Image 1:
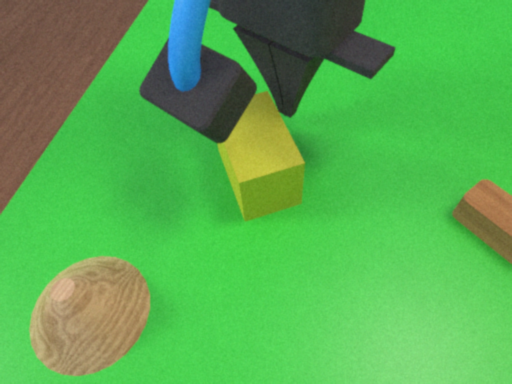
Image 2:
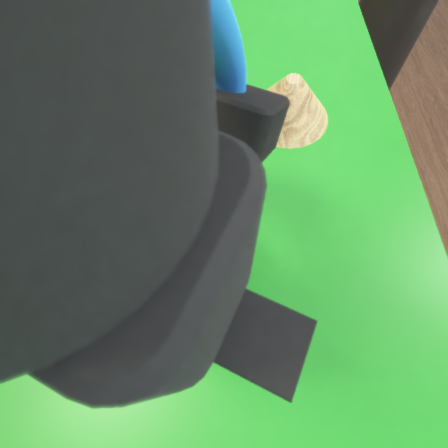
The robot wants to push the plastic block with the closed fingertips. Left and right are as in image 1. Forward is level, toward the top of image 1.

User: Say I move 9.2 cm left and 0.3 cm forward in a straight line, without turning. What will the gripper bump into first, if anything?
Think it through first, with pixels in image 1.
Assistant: Path of the gripper's tip: [287, 113] to [163, 115]
Height above the table: 1.2 cm to 1.2 cm
After 1.3 cm, a finger hits the plastic block at [267, 91].
Answer: The plastic block
